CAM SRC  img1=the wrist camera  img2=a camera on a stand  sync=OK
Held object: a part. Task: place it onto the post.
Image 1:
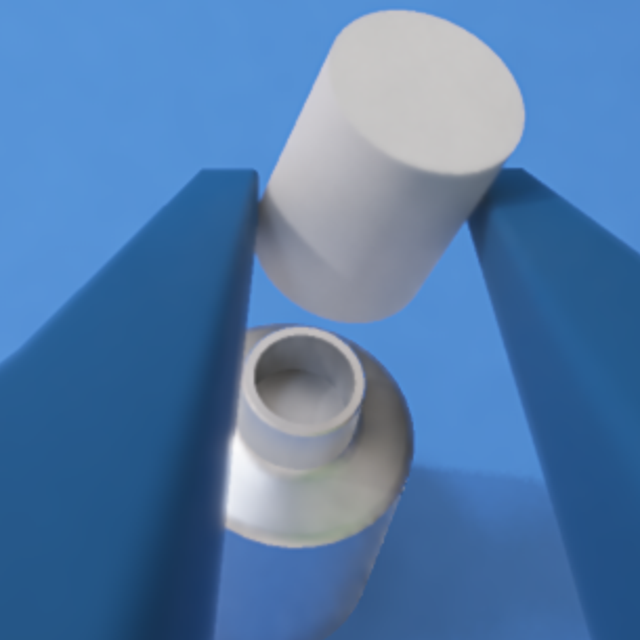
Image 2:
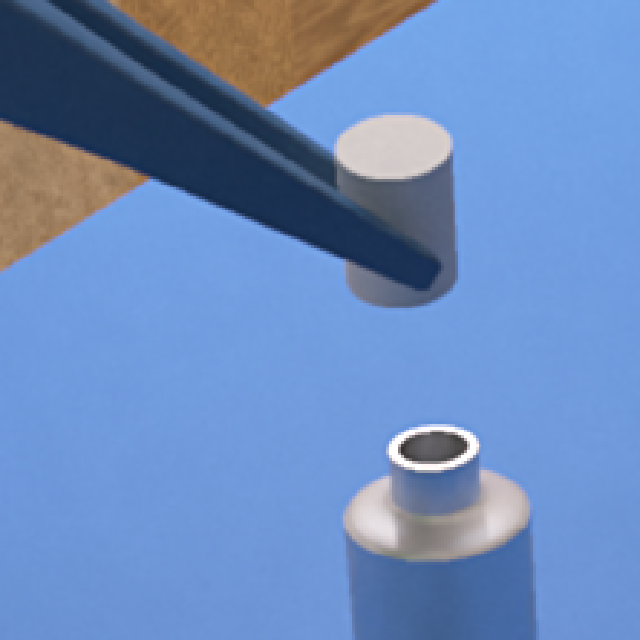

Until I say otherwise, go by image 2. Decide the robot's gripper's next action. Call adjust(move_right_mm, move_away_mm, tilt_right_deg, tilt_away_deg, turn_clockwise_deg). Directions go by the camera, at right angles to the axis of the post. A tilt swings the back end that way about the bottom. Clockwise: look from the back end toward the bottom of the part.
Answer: adjust(3.5, -0.1, 0, 10, 0)
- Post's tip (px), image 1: [304, 378]
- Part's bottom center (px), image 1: [338, 245]
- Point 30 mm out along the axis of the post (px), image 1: [336, 244]
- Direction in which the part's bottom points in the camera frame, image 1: [-0.31, 0.60, 0.73]
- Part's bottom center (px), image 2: [402, 276]
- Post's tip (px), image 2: [433, 447]
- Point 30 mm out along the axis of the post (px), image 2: [423, 298]
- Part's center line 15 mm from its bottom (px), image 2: [397, 206]
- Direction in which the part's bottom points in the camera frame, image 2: [0.02, 0.83, 0.56]
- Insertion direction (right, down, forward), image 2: [0.03, 0.91, 0.41]
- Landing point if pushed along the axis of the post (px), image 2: [413, 448]
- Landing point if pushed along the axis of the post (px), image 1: [300, 401]
